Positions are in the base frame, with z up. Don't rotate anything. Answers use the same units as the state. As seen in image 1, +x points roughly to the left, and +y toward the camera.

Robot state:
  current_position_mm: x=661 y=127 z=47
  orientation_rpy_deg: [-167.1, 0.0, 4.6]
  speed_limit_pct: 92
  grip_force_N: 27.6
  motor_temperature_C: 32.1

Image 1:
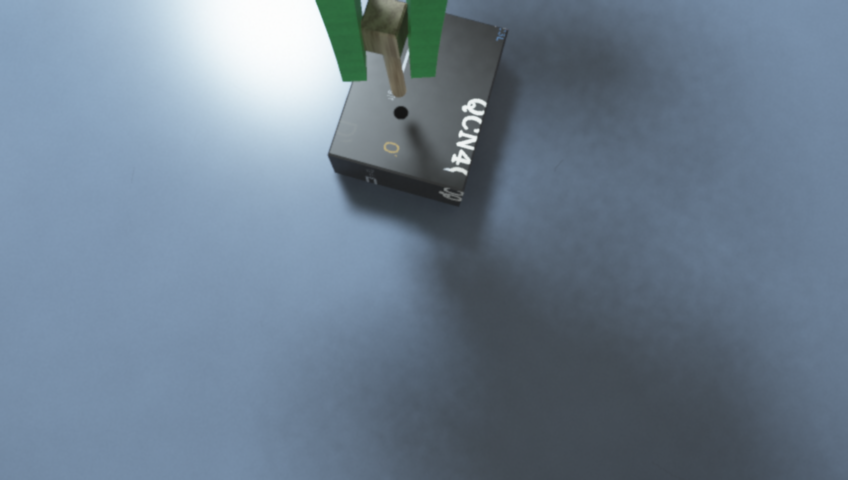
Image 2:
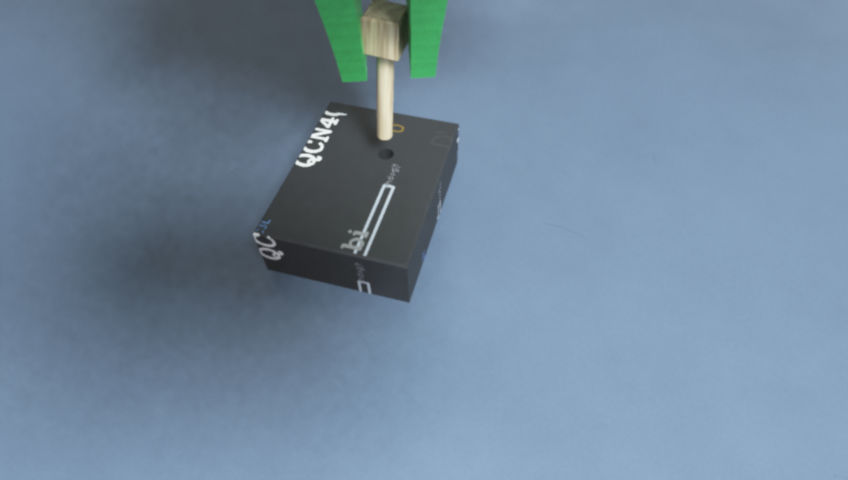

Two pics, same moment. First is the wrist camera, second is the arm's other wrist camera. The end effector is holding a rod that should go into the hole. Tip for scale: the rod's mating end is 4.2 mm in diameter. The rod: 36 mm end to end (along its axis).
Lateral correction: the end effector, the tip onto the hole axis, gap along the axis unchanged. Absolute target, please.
x=661 y=129 z=47
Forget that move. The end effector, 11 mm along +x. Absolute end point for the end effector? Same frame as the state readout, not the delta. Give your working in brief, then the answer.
Now at x=661 y=127 z=47
Move by x=11 y=0 z=0
x: 661 + 11 = 672
y: 127 + 0 = 127
z: 47 + 0 = 47
Final answer: x=672 y=127 z=47
